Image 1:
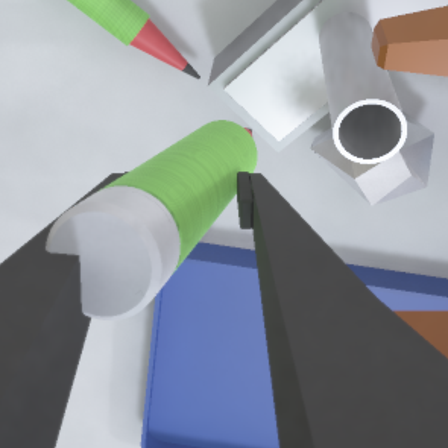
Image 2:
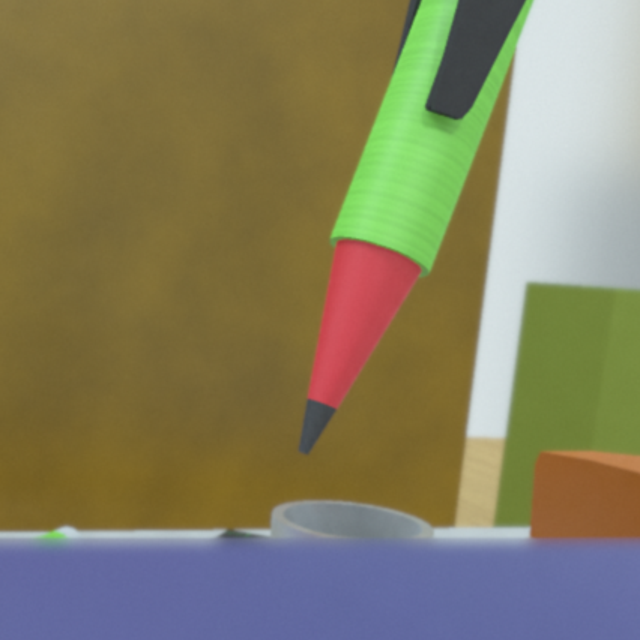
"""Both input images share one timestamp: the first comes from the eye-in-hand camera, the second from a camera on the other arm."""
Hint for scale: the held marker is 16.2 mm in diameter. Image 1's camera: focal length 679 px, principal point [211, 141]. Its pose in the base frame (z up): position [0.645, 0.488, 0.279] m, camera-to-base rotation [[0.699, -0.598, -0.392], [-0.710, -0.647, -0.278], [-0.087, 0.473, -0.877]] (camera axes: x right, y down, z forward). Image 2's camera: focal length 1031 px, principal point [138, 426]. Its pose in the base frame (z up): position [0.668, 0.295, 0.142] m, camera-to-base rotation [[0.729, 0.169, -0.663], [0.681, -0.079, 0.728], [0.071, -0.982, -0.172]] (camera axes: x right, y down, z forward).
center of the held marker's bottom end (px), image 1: [249, 131]
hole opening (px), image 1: [369, 132]
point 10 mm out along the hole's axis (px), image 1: [374, 149]
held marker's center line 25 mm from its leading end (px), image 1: [230, 148]
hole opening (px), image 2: [352, 520]
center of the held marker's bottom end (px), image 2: [303, 453]
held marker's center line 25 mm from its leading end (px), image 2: [360, 304]
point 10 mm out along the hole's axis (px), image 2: [360, 442]
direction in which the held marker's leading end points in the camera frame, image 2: [-0.36, 0.93, 0.00]
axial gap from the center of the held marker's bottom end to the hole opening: 1.9 mm
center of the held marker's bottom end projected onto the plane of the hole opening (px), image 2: [302, 464]
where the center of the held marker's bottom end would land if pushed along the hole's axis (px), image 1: [249, 128]
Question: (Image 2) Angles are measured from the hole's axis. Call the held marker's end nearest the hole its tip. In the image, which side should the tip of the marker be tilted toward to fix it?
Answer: Right
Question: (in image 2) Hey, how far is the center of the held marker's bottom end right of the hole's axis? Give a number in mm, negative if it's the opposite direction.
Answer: -7.6
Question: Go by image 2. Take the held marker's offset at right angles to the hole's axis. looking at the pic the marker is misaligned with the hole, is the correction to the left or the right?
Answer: to the right
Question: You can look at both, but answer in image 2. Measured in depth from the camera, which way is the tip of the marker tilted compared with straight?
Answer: Toward the camera
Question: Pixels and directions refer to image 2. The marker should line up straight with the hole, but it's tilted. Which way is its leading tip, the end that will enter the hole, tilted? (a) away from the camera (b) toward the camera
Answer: b
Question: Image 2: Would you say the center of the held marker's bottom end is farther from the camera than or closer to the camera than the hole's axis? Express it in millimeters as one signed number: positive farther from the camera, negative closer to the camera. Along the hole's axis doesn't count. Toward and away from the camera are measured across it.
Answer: 32.3
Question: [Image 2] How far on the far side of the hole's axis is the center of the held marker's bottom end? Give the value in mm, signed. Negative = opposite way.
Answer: 32.3
